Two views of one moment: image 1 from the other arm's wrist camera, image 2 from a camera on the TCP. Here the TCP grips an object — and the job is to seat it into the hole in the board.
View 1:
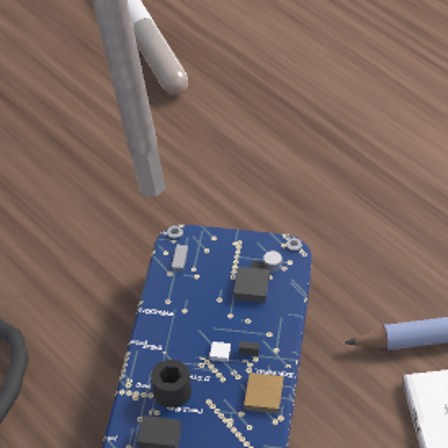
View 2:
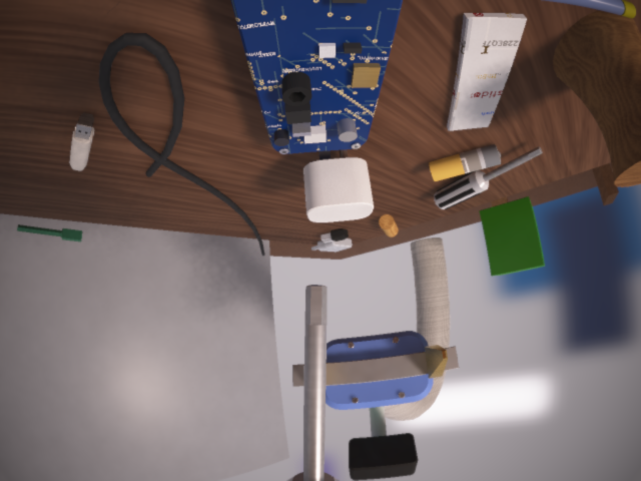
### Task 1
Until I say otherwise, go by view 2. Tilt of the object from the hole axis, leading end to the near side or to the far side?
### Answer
far side
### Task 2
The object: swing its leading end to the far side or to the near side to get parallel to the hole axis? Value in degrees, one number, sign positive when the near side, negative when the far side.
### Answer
3
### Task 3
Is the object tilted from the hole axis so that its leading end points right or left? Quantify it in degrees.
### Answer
6° right
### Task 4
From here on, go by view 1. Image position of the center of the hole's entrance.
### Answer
(170, 374)
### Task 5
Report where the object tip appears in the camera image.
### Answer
(152, 189)
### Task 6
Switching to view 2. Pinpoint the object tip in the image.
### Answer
(316, 285)
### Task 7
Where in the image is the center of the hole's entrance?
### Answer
(297, 97)
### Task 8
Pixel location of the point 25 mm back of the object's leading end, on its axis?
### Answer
(314, 383)
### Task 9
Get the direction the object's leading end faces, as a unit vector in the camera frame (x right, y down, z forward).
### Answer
[0.02, -0.96, 0.28]
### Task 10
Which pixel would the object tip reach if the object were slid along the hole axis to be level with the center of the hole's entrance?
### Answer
(301, 97)
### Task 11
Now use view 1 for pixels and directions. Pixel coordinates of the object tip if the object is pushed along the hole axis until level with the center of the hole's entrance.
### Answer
(175, 376)
